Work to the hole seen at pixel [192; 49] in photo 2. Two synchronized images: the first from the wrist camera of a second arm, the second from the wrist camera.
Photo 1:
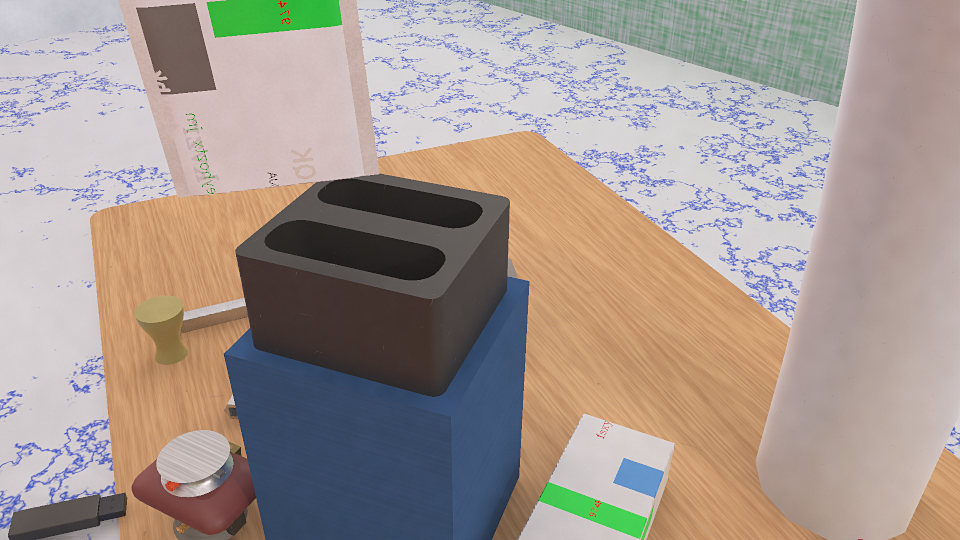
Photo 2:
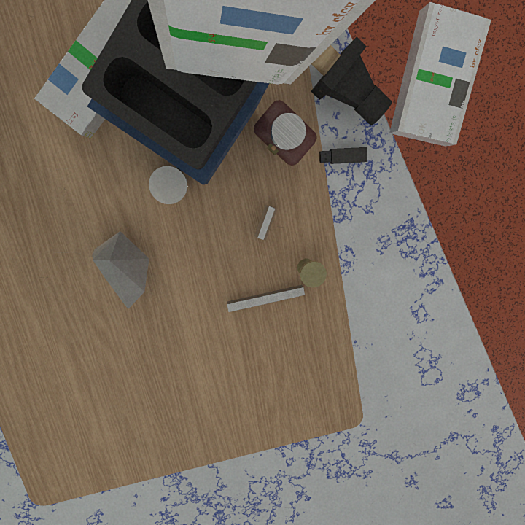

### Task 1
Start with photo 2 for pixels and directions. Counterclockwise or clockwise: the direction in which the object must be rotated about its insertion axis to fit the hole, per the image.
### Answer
clockwise
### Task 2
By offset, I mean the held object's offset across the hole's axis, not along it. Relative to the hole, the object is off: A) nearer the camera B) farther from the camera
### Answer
A
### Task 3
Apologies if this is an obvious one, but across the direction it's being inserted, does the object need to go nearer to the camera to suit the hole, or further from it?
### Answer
further
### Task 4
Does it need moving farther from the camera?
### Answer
Yes.
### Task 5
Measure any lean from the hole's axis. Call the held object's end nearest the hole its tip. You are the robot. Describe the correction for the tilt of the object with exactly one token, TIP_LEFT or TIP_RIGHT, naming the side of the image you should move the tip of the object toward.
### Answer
TIP_RIGHT
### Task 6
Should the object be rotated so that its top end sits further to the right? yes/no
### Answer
no
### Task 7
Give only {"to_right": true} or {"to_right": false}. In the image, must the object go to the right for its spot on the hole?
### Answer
{"to_right": false}
